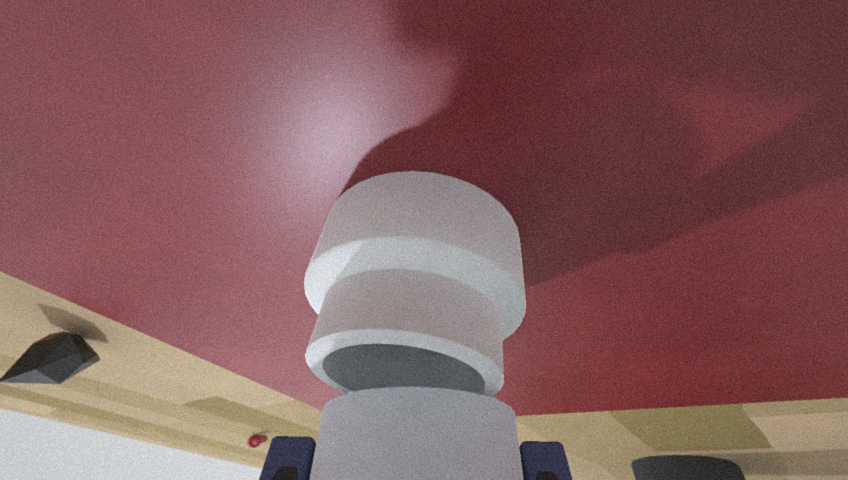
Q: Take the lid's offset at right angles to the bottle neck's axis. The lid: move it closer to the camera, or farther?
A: Closer

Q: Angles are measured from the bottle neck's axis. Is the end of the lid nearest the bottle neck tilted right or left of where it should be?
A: left

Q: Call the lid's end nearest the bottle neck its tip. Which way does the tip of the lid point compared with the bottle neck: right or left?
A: Left

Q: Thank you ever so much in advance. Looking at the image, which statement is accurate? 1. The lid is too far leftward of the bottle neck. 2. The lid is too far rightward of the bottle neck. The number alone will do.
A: 2
